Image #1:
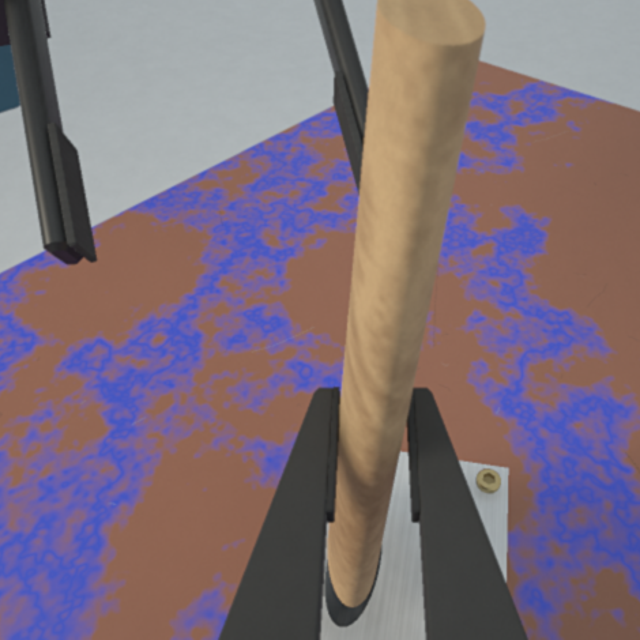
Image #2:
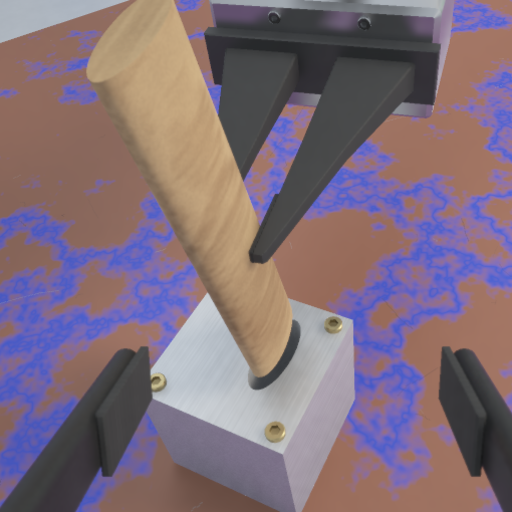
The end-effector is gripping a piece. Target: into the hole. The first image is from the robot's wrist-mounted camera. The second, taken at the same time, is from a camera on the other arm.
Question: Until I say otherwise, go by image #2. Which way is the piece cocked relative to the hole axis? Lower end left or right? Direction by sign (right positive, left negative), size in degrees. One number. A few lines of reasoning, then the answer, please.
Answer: Lower end at [271, 336]
50 mm back along its center line: [230, 246]
If it were straight, that would be at [251, 234]
The difference has a component of 23.6 px left
At about 3.55 px/mm, that's 23.6 / 3.55 = 6.6 mm
Its rear end leans asin(6.6 / 50) = 8° that way, so its lower end points right
Final answer: +8
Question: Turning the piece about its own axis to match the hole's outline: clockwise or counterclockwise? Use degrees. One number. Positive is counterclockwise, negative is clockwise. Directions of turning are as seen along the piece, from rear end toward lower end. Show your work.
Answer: Across its lower end, its midline runs from [255, 334] to [288, 339]
Matched to the hole, that would run from [256, 332] to [287, 341]
So it's rolled about 10° counterclockwise
Final answer: -10
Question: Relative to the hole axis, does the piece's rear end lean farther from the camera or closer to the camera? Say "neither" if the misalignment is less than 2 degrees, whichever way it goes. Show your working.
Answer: Lower end at [271, 336]
50 mm back along its center line: [230, 246]
If it were straight, that would be at [251, 234]
The difference has a component of 5.9 px closer to the camera
At about 2.48 px/mm, that's 5.9 / 2.48 = 2.4 mm
Its rear end leans asin(2.4 / 50) = 3° that way, so its lower end points farther from the camera
Final answer: Closer
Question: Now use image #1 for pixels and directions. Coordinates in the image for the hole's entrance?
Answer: [354, 559]
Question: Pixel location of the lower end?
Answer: [353, 541]
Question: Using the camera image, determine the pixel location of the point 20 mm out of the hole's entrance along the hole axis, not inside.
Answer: [352, 523]
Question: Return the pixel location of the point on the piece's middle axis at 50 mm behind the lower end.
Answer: [373, 399]
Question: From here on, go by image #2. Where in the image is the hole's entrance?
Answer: [275, 353]
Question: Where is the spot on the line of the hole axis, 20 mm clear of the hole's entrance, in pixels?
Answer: [268, 319]
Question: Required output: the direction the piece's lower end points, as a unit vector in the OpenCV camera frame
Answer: [0.18, 0.59, 0.78]
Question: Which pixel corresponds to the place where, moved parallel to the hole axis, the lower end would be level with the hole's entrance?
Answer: [275, 353]
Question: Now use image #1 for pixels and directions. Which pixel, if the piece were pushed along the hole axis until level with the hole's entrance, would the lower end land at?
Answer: [354, 558]
